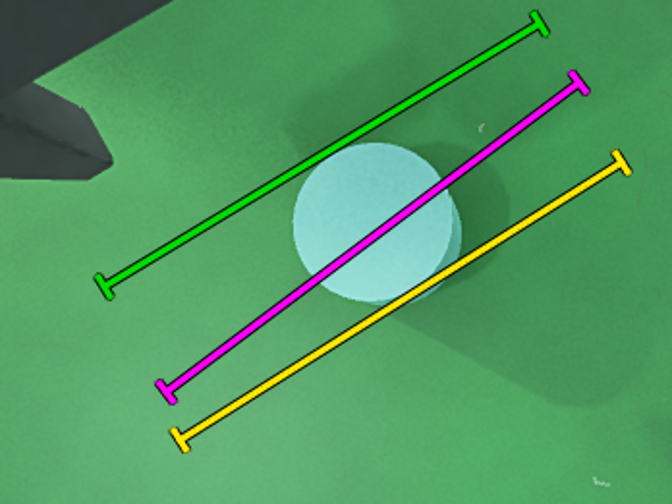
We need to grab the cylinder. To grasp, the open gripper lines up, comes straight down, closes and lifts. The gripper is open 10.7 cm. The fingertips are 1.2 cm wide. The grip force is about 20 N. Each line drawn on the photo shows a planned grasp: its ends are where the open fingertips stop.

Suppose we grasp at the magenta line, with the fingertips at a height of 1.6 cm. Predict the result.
It's held firmly, and lifts cleanly.
